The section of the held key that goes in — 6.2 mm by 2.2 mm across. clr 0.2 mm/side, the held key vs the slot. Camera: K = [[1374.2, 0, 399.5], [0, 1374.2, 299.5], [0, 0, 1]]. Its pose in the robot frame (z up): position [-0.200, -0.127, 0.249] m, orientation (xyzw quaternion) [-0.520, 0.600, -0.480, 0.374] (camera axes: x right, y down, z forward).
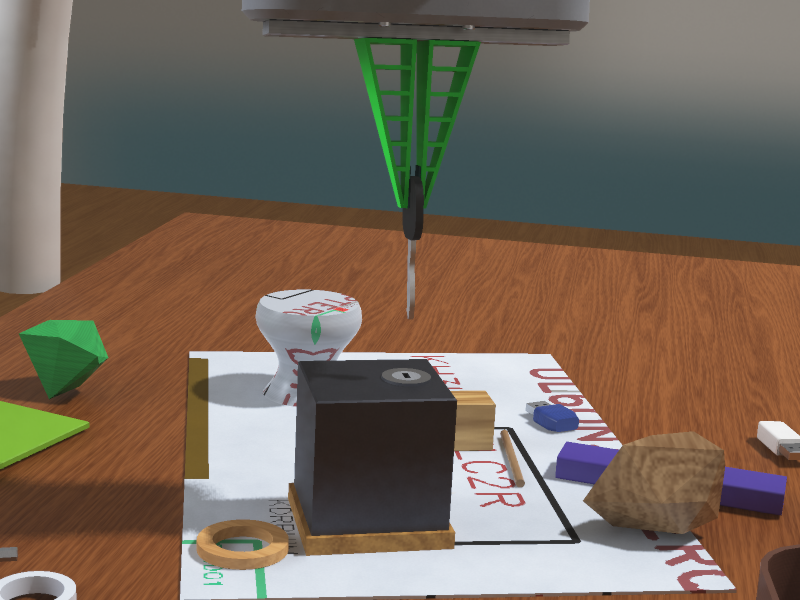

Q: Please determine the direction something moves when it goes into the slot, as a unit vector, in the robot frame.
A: [0.00, 0.00, -1.00]

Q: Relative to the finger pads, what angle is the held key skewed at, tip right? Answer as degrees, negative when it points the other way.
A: 0

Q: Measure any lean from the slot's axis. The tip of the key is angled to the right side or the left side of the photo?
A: It is angled to the right side.

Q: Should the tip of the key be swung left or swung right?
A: It should be swung left.

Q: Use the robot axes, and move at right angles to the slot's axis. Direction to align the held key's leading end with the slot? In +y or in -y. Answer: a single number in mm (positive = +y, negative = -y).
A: 0.4

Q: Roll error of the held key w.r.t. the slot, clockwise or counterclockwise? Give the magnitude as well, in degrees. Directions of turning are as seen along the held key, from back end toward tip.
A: Hard to tell from this view: somewhere between 14° clockwise and 18° counterclockwise. I'd look again from closer, or from another side.

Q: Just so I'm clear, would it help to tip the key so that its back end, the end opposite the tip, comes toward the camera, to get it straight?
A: Yes

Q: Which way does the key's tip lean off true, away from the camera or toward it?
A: Toward

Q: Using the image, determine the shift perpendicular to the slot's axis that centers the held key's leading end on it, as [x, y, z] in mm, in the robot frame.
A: [0.5, 0.4, 0.0]
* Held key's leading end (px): (410, 319)
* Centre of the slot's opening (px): (406, 375)
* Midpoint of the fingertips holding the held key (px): (412, 207)
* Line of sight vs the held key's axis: 81°
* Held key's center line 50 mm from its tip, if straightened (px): (416, 201)
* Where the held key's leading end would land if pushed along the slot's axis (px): (407, 376)
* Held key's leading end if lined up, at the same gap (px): (409, 318)
